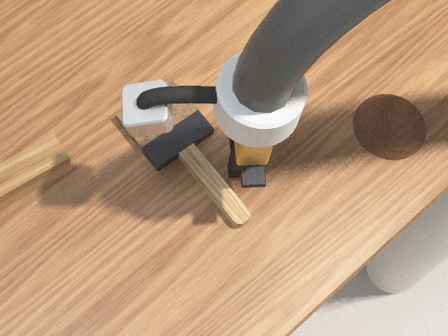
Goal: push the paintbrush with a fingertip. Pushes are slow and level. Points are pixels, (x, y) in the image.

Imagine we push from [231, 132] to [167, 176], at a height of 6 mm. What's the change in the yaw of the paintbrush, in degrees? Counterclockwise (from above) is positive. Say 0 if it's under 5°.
-41

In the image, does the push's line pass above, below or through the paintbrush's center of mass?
Below it

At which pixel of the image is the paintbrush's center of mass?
[180, 143]

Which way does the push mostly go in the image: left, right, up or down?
left
